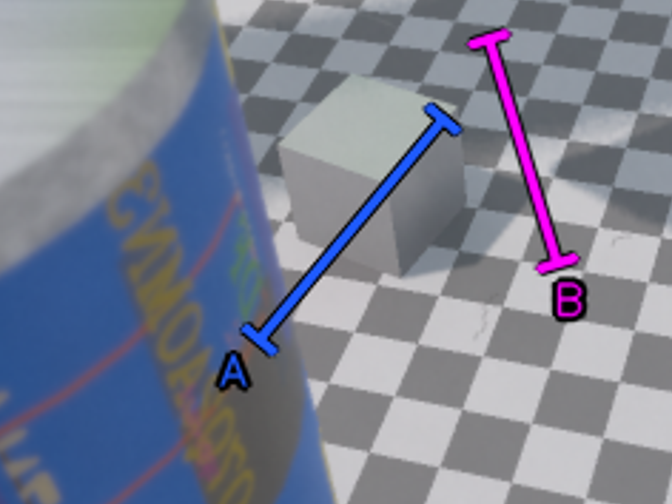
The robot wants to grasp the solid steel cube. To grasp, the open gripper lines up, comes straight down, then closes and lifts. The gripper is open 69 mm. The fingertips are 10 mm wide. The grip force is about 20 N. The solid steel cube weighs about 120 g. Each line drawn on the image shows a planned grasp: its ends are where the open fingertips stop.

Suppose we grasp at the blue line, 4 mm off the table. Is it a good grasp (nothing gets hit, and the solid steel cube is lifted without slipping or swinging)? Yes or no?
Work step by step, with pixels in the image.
Open fingertips: [259, 339] and [443, 119]
Way in: clear.
The fingers overlap it by 21 mm from their tips.
Width at the pads: 24 mm
Once gripped, the pads press on it head-on.
Weight: about 120 g
Center of mass: [376, 174], 2 mm horizontally from the middle of where it's gripped
The pads can hold that.
Answer: Yes
